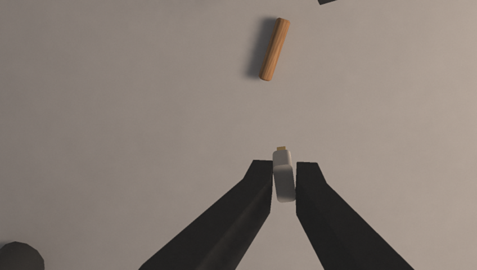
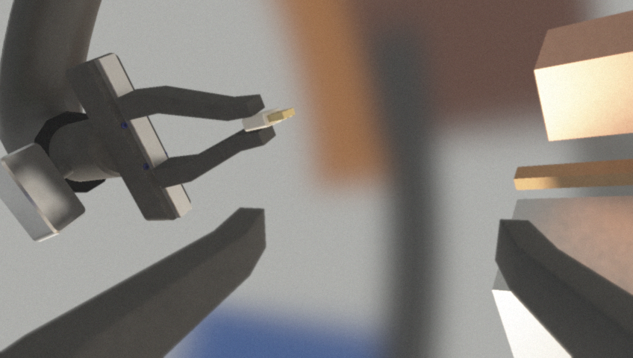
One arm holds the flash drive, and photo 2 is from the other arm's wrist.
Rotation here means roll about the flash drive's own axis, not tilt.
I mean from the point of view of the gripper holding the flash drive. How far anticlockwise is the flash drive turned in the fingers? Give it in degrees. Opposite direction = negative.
9.1
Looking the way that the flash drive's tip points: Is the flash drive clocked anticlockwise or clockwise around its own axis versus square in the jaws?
Anticlockwise
